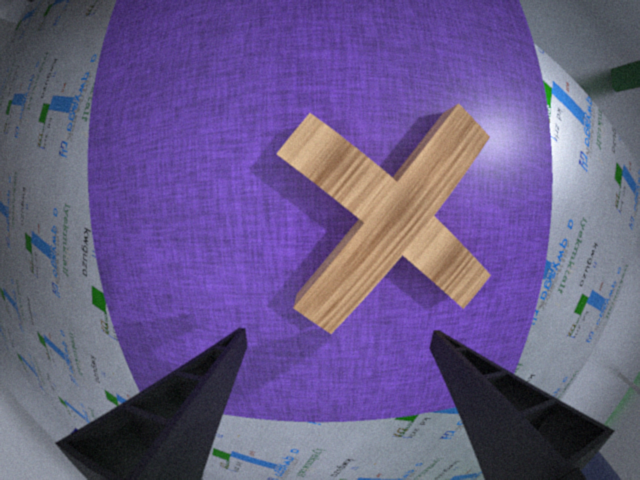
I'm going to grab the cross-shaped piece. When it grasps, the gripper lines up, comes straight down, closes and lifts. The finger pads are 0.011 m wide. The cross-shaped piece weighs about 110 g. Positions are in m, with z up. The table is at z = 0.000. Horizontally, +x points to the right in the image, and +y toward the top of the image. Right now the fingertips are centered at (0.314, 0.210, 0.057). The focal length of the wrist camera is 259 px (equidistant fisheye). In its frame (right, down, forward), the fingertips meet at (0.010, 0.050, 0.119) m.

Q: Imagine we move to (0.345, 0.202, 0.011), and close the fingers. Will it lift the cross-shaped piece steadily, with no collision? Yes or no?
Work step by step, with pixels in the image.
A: Open fingertips: (313, 311) and (445, 310)
Their height above the table: 0.011 m
Way in: a finger hits the cross-shaped piece at (306, 311).
Answer: No

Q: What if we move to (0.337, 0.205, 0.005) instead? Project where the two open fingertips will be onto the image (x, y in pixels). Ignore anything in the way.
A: (301, 304) and (432, 303)
